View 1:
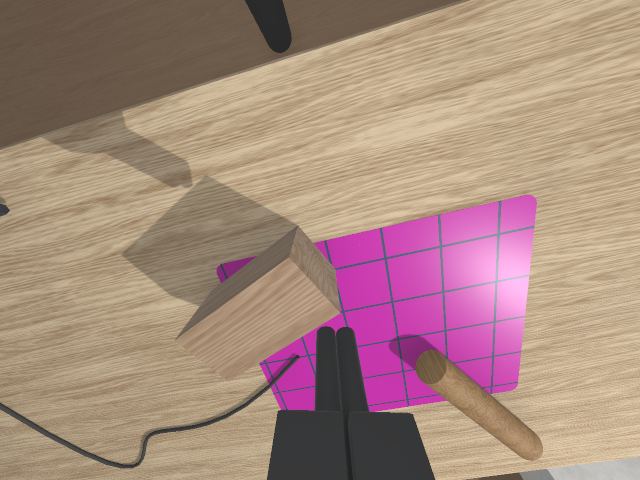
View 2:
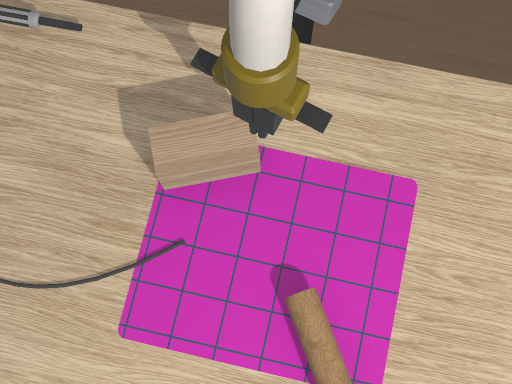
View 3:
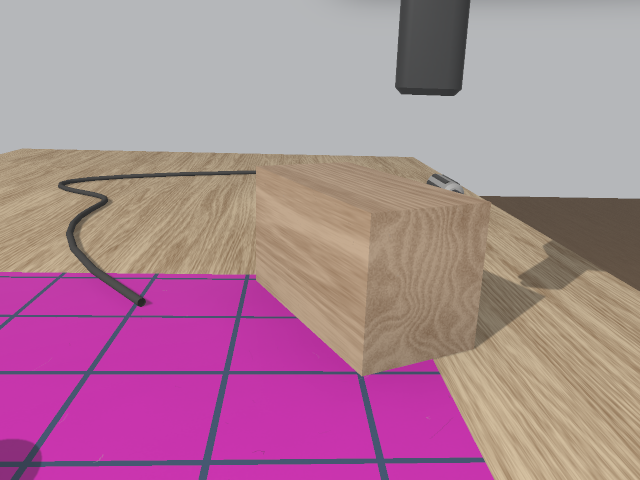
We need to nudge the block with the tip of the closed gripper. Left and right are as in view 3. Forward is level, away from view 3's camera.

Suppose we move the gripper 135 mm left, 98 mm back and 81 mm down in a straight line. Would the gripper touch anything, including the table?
Yes.
